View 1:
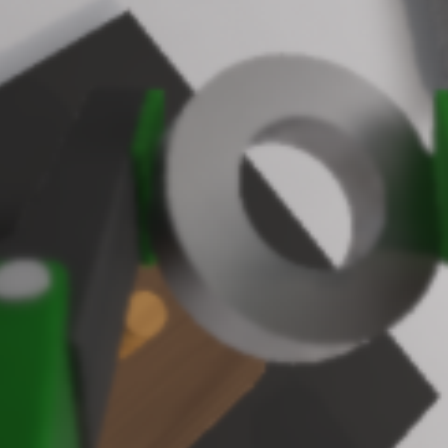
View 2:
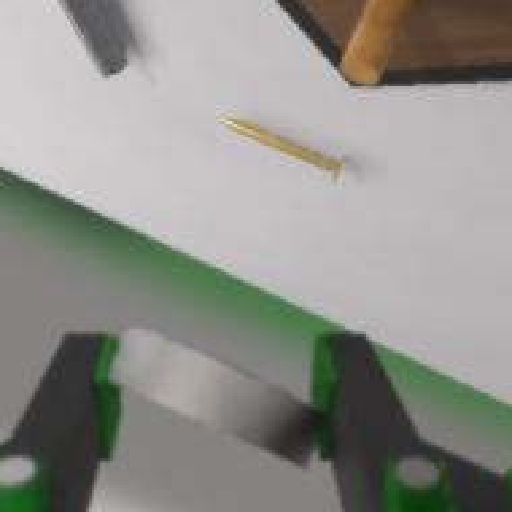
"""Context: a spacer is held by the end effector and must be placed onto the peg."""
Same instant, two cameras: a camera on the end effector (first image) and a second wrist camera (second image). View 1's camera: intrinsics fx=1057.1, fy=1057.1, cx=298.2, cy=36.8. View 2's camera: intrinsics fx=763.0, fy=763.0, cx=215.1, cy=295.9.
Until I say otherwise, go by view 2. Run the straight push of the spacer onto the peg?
Yes. It's lined up and straight, so push it straight on.
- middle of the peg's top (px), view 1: x=144, y=313
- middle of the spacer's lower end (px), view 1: x=282, y=215
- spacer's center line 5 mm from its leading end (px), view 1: x=301, y=200
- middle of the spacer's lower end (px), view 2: x=227, y=373
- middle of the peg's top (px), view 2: x=359, y=72
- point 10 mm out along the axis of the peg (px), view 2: x=336, y=124
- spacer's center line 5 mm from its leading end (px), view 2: x=213, y=403
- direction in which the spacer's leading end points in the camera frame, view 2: [0.41, -0.90, 0.16]
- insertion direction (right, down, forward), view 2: [0.41, -0.90, 0.16]
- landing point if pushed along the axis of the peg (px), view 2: x=362, y=65
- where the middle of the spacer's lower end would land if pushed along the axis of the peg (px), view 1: x=143, y=328
